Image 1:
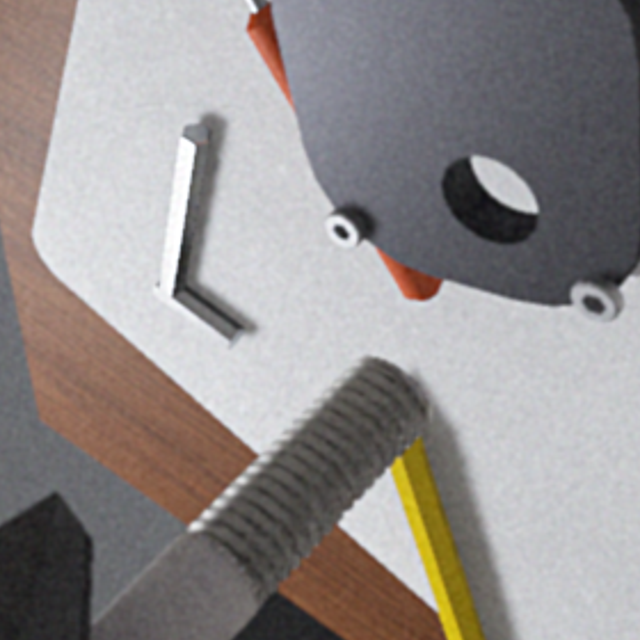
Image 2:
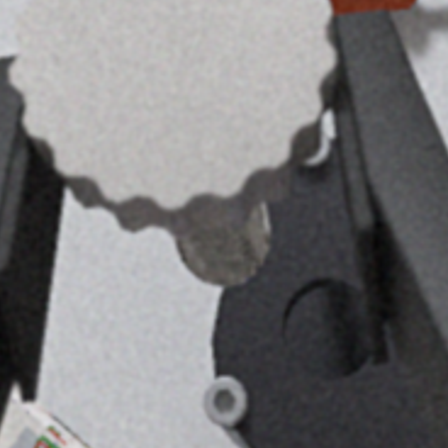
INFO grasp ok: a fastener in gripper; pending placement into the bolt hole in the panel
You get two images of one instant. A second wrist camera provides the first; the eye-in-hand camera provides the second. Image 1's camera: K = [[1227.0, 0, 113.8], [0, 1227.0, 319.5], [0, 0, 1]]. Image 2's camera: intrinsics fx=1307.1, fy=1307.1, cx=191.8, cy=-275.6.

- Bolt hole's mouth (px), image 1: (488, 201)
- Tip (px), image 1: (392, 391)
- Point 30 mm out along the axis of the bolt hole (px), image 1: (343, 360)
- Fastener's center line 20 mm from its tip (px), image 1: (286, 501)
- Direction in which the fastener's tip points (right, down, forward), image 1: [0.69, -0.60, 0.40]
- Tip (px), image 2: (222, 239)
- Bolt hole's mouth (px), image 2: (329, 327)
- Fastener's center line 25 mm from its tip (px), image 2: (206, 177)
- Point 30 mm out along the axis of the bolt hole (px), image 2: (323, 282)
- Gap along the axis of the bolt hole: 20.8 mm
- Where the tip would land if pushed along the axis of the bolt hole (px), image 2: (236, 274)
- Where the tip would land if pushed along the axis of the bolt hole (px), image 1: (484, 287)
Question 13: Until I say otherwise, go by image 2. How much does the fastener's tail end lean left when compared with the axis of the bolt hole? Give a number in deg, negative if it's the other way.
-1
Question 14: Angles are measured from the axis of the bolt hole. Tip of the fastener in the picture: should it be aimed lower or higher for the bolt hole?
higher
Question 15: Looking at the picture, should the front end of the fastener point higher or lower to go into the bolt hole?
higher
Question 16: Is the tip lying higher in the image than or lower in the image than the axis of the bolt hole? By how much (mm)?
7.1 mm higher
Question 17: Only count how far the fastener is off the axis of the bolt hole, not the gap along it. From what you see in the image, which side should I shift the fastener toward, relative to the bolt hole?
The right
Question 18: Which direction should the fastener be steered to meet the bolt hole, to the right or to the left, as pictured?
It should be steered to the right.
